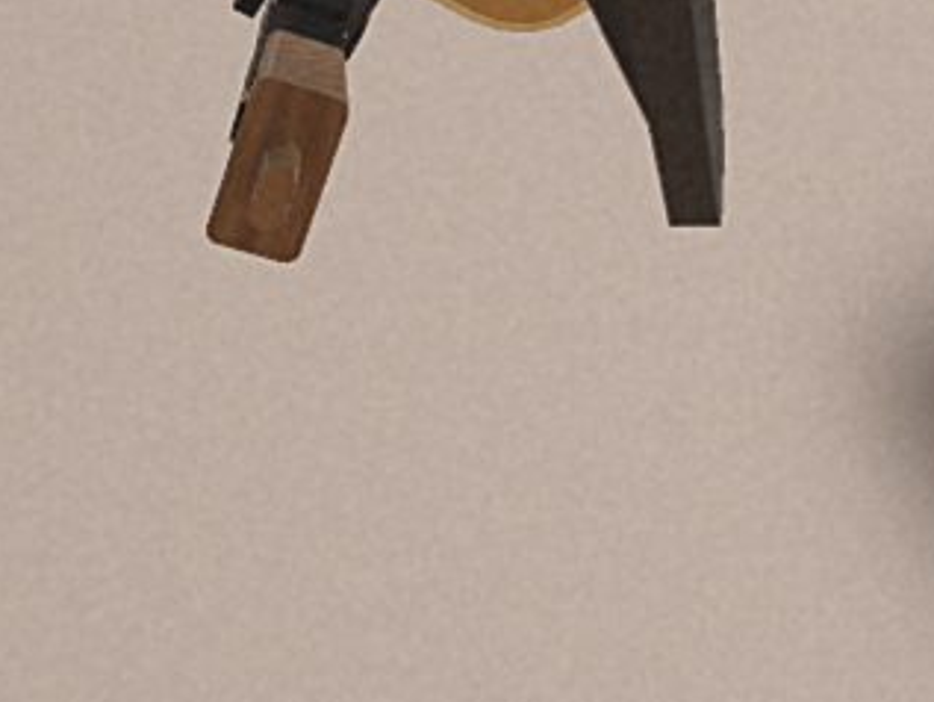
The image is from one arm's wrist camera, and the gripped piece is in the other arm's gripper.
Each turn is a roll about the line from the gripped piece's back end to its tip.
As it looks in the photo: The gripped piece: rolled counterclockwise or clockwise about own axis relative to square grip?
Counterclockwise
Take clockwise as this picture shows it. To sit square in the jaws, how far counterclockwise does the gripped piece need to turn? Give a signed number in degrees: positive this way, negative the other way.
-11
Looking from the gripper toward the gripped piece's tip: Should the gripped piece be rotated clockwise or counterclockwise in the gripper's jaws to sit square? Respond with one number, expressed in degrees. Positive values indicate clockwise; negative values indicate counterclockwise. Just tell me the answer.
-11
